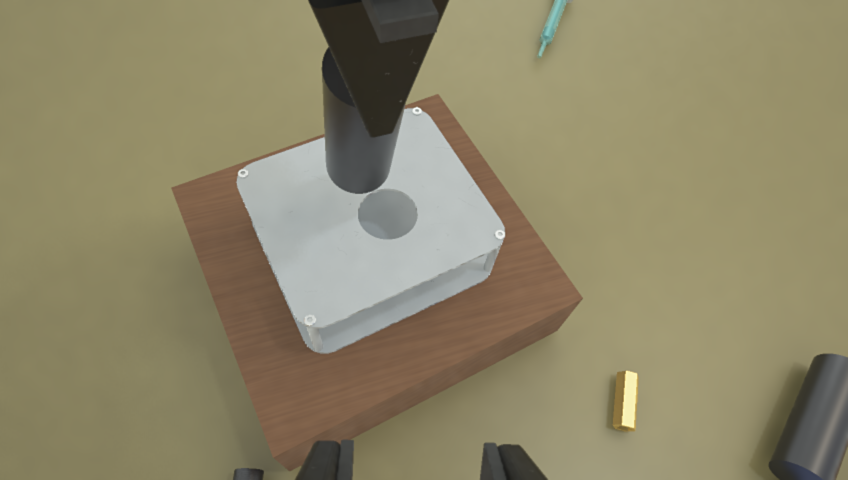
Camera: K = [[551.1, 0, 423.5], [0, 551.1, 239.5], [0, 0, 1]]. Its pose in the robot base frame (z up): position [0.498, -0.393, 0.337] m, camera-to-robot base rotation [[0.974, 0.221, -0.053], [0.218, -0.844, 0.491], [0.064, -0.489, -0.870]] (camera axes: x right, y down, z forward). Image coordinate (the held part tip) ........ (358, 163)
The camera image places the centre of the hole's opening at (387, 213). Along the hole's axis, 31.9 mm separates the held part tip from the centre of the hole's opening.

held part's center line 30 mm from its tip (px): (361, 135)
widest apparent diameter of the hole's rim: 60 px
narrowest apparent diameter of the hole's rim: 51 px
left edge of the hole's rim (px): (357, 214)
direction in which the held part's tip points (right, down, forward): [-0.15, 0.27, 0.95]
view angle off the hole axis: 32°
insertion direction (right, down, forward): [-0.06, 0.49, 0.87]
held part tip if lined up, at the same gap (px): (388, 177)

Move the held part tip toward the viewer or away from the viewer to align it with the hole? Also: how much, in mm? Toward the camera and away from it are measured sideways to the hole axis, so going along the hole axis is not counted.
toward, 8.1 mm

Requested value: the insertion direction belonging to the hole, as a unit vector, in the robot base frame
[0.00, 0.00, -1.00]

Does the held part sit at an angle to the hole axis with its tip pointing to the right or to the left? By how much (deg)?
left, 4°

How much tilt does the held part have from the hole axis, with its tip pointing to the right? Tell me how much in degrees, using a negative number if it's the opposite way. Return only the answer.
-4

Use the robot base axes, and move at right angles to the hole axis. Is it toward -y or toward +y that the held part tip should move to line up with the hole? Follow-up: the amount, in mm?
-y, 3.9 mm

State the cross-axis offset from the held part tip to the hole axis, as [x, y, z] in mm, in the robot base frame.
[15.6, -3.9, 0.0]

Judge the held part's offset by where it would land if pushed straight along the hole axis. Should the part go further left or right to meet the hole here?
right

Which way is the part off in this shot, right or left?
It's off to the left.

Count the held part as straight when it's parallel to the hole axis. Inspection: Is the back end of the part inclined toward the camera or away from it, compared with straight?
The back end is inclined 14° toward the camera.

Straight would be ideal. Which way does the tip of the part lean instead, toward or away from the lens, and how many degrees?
Away from the lens, 14°
